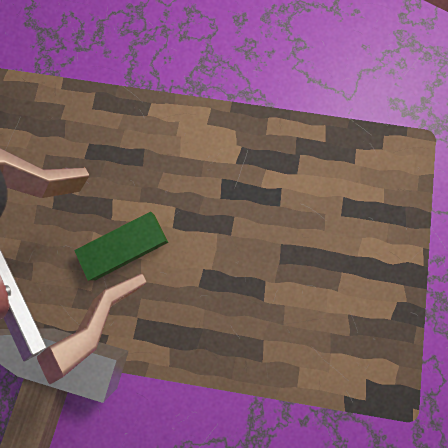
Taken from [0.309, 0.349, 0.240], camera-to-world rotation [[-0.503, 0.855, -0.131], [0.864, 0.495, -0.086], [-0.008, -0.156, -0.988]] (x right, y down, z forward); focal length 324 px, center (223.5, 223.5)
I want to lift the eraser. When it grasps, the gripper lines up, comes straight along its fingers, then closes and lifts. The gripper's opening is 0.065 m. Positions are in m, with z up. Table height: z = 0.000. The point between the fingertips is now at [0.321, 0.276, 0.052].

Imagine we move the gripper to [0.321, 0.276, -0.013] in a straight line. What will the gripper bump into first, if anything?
The table
